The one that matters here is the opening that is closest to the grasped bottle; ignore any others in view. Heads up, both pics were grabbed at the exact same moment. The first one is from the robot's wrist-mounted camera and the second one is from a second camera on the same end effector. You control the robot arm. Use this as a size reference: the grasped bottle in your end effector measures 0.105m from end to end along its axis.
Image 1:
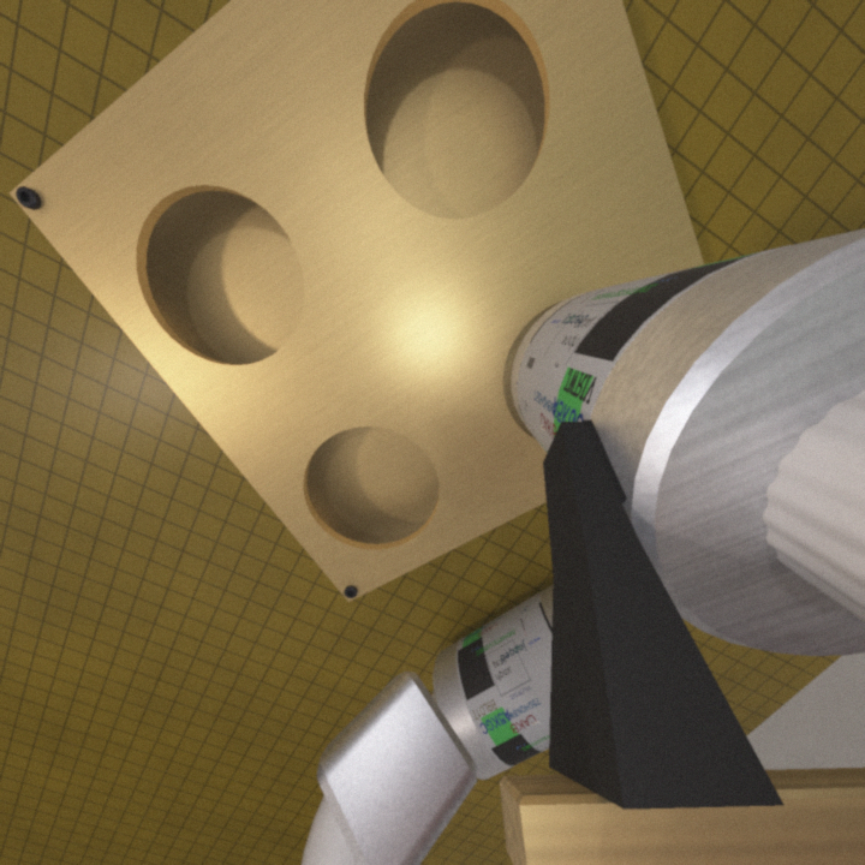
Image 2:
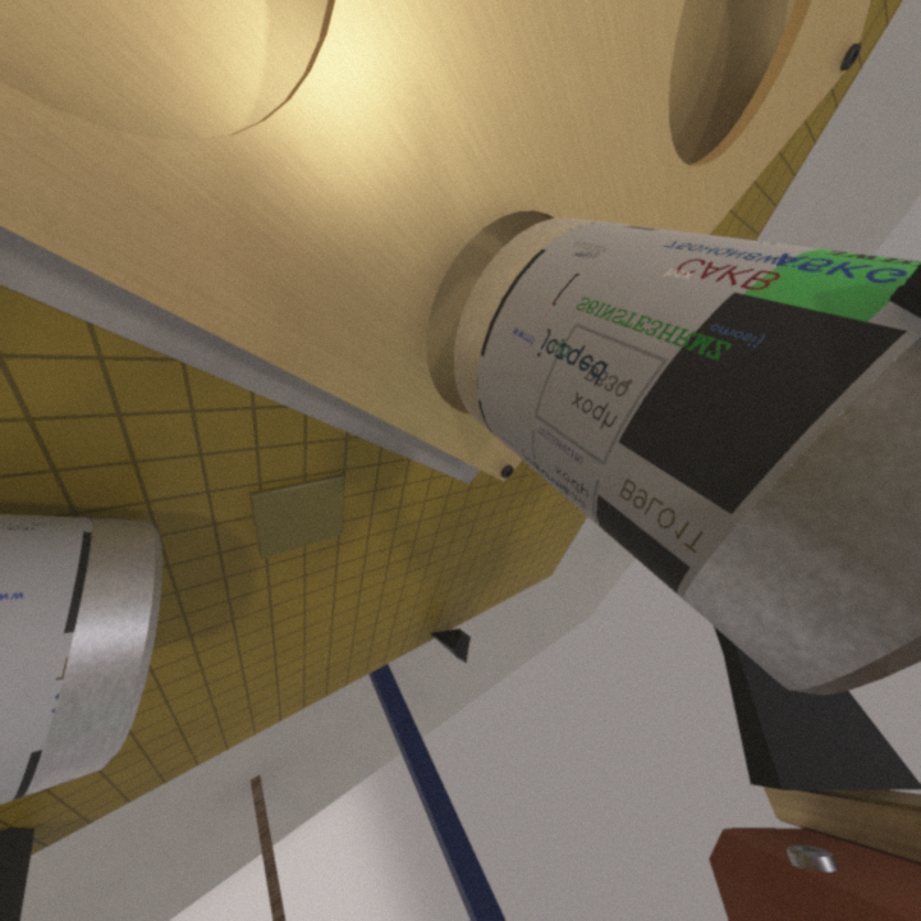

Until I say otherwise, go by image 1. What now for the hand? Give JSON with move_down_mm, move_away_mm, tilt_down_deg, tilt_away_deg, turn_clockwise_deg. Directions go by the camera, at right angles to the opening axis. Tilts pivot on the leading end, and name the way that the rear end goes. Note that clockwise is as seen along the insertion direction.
{"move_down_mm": 1.6, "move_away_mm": 0.4, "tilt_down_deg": -3, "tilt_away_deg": 2, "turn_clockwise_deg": 0}
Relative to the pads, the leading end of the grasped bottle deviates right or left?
right
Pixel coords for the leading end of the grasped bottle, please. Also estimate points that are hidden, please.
[590, 376]
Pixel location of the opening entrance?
[577, 377]
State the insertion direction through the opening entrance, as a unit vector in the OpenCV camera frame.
[-0.01, -0.29, 0.96]
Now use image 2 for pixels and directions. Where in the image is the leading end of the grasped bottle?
[536, 338]
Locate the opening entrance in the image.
[511, 329]
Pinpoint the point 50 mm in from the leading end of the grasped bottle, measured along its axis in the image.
[684, 410]
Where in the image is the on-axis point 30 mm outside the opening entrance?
[579, 365]
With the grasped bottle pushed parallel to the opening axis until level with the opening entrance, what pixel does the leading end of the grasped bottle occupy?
[514, 327]
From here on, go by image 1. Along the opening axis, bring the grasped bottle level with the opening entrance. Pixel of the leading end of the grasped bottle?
[578, 373]
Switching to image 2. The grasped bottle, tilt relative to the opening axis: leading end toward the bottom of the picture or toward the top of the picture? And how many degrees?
down, 1 degree
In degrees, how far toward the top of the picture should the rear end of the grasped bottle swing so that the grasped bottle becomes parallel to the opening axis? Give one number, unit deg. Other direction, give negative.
-1
